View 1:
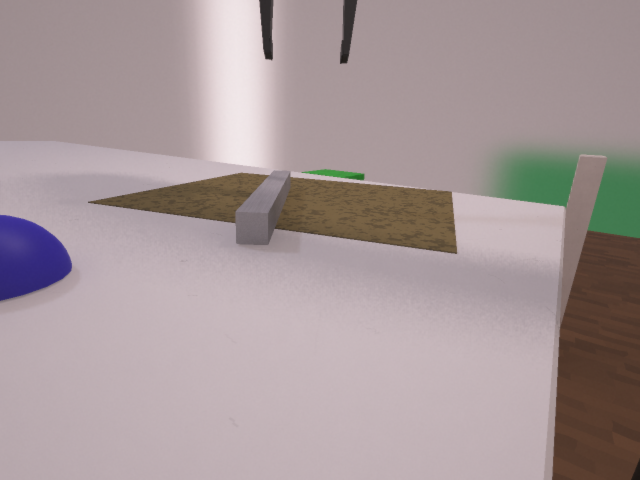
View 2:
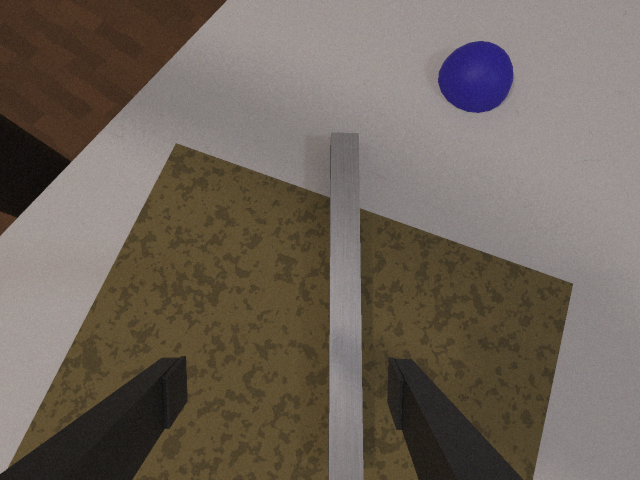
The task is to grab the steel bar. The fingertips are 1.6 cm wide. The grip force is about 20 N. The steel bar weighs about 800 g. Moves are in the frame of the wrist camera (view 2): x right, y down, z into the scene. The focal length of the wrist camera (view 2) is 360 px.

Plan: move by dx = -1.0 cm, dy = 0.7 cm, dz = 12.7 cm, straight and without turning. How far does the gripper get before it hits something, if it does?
About 11.6 cm

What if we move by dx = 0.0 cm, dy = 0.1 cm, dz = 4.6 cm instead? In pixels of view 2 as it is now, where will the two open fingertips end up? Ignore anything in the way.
[224, 341] and [368, 342]

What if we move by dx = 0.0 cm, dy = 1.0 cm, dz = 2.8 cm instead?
[212, 376] and [374, 377]

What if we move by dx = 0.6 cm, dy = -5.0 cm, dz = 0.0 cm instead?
[204, 227] and [404, 228]

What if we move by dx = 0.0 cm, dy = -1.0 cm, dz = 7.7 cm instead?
[239, 304] and [360, 305]

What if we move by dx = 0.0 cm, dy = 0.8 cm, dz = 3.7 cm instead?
[219, 364] and [372, 365]

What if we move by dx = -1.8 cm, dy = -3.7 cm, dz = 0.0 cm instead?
[132, 266] and [332, 268]
